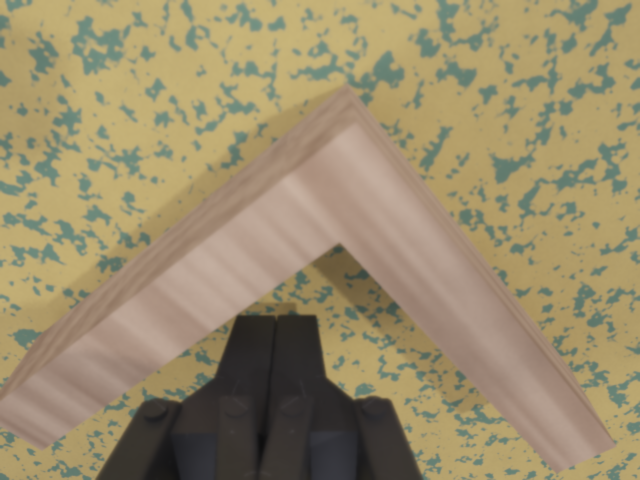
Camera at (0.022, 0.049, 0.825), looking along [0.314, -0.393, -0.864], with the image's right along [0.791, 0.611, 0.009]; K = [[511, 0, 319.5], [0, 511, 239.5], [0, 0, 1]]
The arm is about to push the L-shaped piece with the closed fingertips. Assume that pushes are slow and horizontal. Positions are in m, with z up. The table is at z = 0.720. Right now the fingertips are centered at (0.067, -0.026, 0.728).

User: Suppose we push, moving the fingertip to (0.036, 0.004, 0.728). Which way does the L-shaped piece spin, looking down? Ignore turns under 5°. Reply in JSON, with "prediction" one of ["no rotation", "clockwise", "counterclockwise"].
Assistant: {"prediction": "clockwise"}

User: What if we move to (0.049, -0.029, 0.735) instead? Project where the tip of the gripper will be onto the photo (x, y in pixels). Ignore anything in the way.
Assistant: (204, 338)

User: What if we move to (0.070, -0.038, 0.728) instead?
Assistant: (259, 378)
